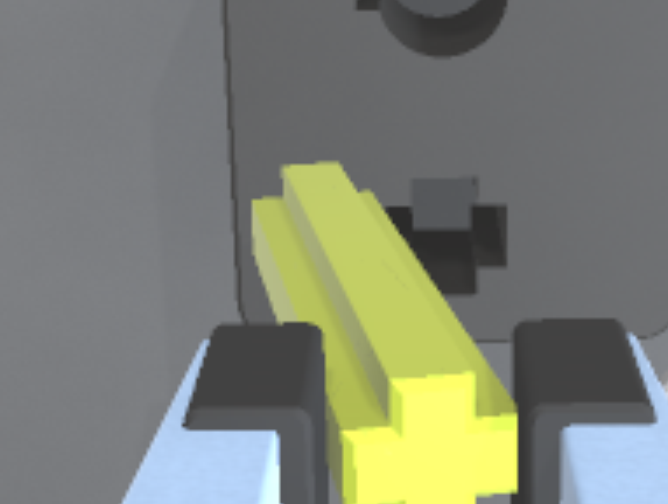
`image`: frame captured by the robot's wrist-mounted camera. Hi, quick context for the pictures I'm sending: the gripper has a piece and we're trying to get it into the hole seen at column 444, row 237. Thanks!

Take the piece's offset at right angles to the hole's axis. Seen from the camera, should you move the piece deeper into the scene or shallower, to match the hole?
Deeper

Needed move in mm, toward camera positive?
-7.0 mm

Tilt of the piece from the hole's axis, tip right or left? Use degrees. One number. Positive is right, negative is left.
-11.4

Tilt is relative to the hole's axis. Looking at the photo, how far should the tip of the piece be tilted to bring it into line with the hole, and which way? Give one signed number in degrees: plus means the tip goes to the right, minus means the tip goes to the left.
11.4°

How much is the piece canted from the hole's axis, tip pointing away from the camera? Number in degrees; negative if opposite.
2.1

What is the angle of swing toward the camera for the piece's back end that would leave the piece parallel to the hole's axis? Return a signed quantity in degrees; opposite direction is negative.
-2.1

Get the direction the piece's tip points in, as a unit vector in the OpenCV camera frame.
[-0.19, -0.26, 0.95]

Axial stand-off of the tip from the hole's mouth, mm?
17.4 mm

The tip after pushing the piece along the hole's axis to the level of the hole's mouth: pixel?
[319, 178]

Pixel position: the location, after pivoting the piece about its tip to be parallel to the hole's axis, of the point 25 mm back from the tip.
[296, 294]
